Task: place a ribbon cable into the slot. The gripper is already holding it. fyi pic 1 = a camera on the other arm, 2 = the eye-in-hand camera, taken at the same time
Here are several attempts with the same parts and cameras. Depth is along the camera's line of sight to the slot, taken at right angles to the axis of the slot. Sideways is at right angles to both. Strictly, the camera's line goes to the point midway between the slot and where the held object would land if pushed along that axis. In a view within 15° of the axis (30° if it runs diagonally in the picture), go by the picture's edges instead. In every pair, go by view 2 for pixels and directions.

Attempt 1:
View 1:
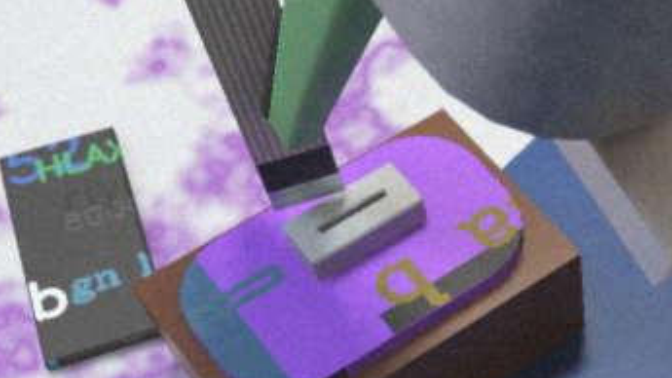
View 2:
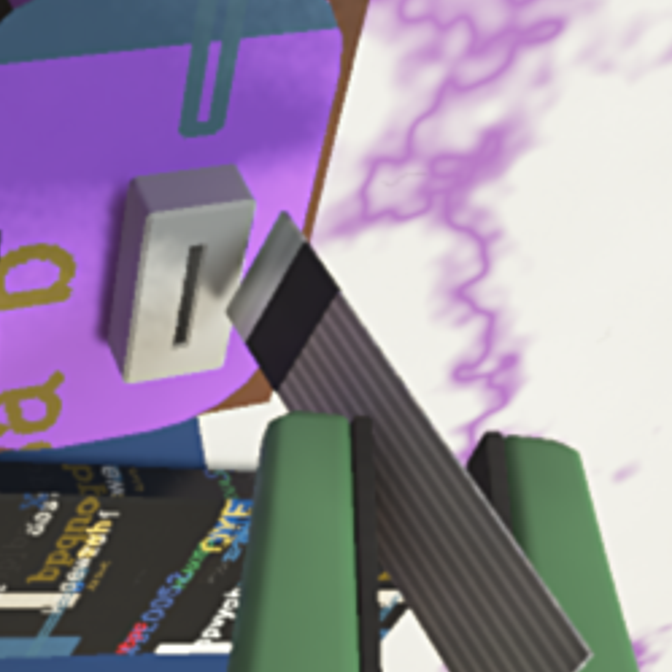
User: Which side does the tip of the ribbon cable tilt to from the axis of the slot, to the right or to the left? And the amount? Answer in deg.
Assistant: left, 4.1 deg
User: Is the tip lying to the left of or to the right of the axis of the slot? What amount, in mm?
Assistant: right, 6.4 mm
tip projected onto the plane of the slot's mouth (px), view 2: (250, 253)

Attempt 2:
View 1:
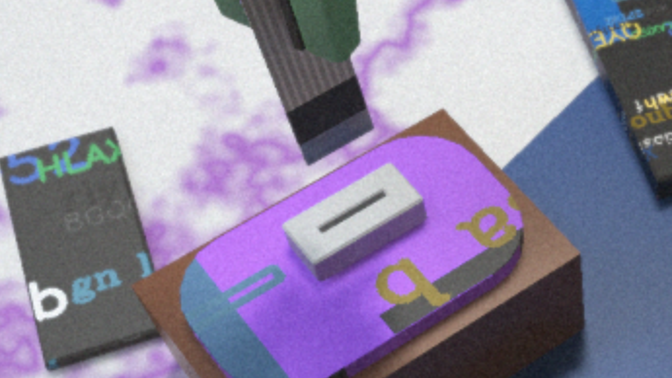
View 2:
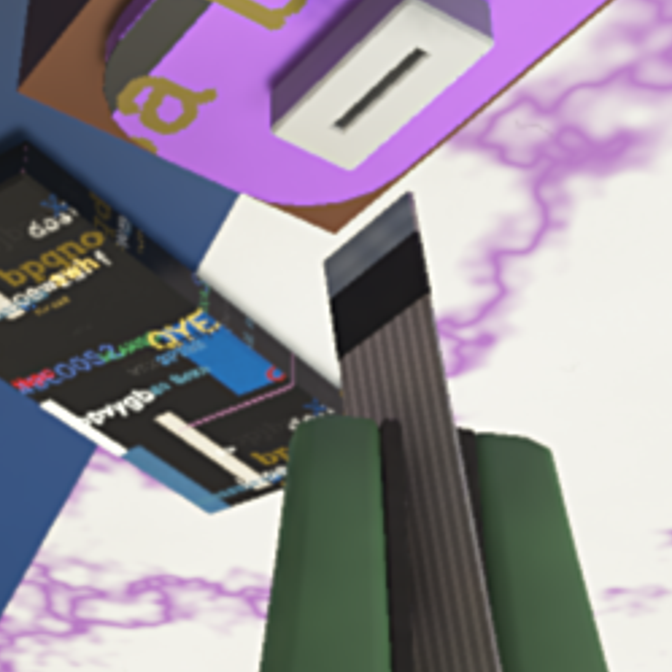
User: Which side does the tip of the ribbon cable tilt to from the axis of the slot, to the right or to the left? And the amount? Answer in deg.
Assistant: left, 5.7 deg
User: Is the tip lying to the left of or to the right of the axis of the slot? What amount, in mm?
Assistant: left, 1.5 mm
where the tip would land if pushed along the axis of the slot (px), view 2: (360, 88)

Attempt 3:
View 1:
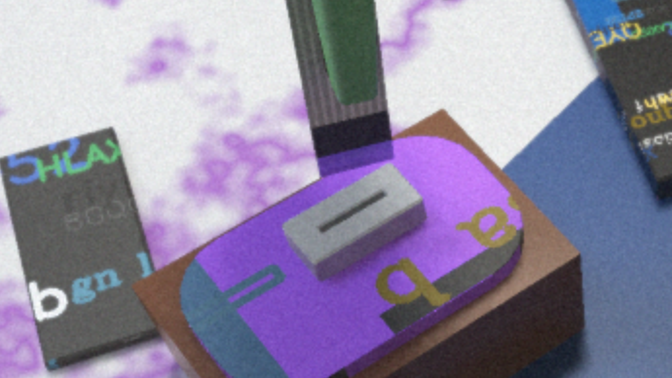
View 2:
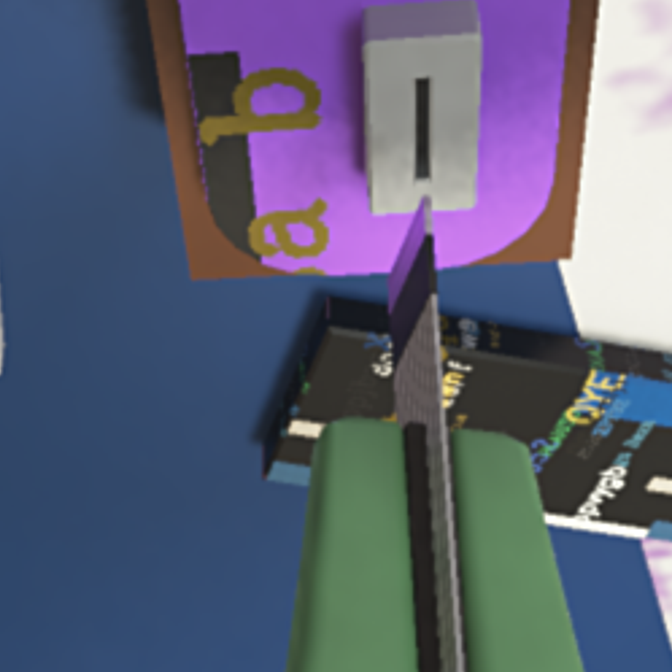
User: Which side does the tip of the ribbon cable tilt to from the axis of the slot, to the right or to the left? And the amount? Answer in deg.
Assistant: right, 1.0 deg
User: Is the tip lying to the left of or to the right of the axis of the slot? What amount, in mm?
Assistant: left, 2.0 mm
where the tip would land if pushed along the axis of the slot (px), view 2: (401, 150)

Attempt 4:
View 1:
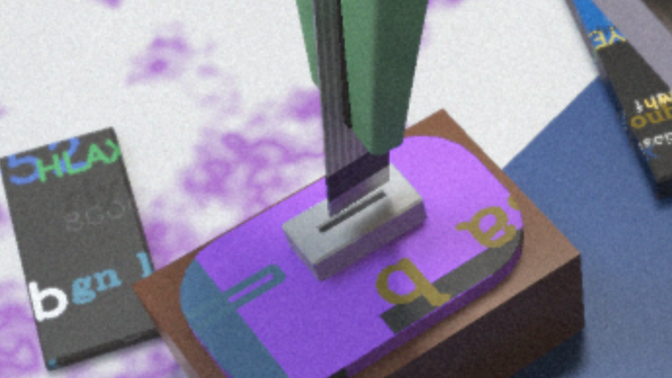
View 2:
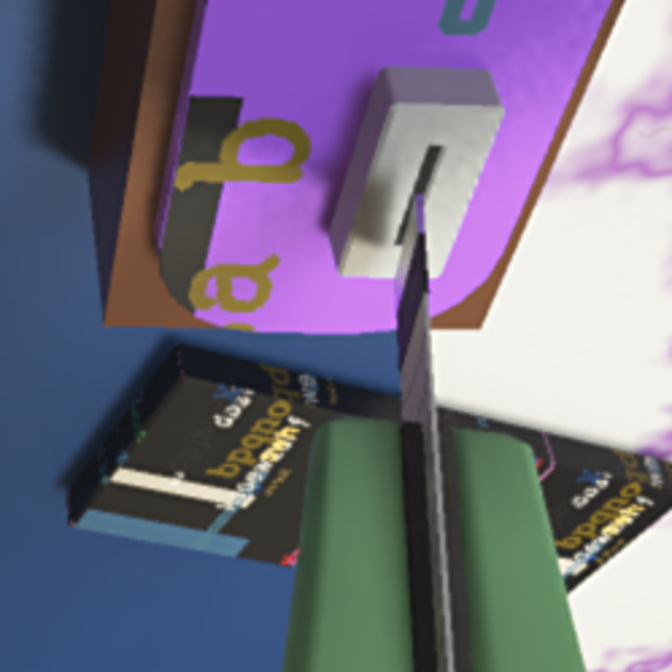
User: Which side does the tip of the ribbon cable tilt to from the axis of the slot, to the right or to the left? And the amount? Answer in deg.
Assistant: right, 9.4 deg
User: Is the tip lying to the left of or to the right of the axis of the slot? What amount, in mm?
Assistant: left, 1.7 mm
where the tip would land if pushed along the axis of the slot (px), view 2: (399, 208)

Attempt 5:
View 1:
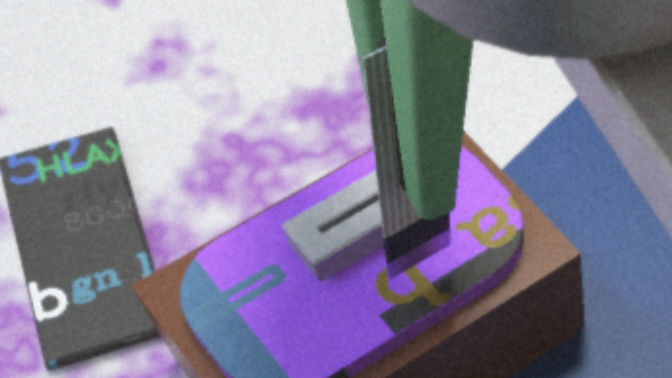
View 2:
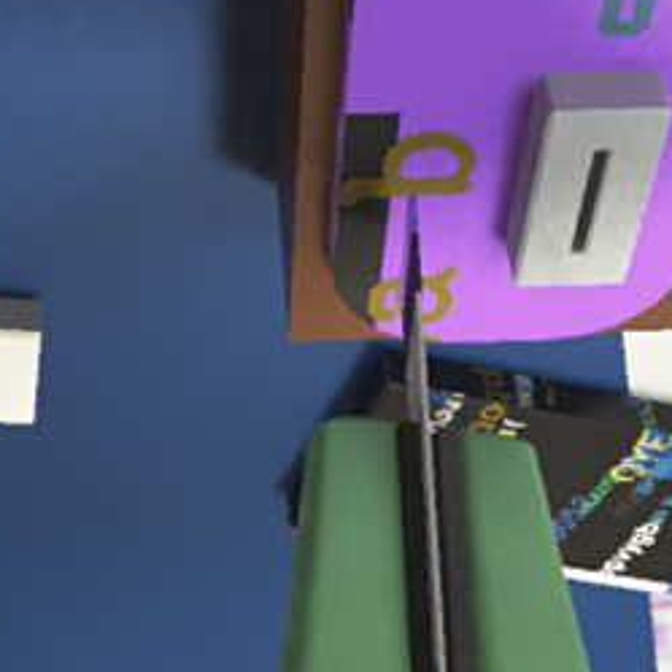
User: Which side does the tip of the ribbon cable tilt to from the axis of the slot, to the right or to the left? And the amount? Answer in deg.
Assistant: right, 4.3 deg
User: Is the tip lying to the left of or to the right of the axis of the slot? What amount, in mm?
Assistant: left, 15.0 mm
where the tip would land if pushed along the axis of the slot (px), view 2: (406, 232)
